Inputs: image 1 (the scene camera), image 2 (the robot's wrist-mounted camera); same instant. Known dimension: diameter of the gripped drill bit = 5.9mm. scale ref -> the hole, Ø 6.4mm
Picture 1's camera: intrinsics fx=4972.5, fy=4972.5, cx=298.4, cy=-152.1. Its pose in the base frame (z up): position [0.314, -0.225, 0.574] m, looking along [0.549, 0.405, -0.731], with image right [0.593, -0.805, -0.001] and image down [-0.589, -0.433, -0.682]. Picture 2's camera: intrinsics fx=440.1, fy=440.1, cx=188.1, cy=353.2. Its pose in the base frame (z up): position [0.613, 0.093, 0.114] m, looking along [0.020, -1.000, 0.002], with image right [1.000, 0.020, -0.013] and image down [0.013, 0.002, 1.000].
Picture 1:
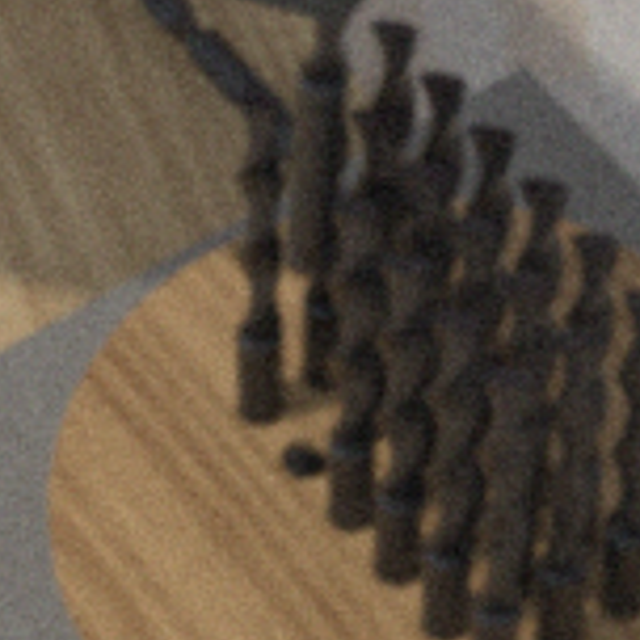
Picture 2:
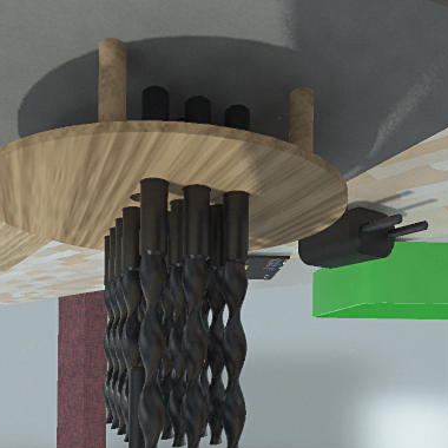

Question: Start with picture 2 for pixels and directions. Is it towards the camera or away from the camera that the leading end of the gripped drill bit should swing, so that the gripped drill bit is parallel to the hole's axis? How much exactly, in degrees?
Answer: Away, 3°
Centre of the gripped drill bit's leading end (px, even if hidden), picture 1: x=310, y=260
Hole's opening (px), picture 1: x=305, y=459
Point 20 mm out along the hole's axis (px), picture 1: x=305, y=360
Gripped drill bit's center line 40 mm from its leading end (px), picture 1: x=325, y=45
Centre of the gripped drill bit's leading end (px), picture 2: x=141, y=367
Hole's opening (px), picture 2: x=143, y=198
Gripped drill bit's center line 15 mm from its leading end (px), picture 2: x=140, y=429
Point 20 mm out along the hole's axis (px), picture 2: x=142, y=283
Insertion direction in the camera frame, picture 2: [0.01, -1.00, 0.00]
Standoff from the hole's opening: 39.7 mm
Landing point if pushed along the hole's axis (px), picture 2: x=143, y=199
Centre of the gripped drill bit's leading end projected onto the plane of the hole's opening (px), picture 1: x=310, y=462

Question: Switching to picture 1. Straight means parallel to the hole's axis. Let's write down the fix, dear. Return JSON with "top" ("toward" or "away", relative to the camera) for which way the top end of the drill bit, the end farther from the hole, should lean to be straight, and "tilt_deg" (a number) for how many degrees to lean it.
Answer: {"top": "away", "tilt_deg": 2}

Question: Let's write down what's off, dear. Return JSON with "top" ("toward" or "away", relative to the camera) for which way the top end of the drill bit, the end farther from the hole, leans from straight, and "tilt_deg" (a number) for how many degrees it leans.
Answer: {"top": "toward", "tilt_deg": 2}
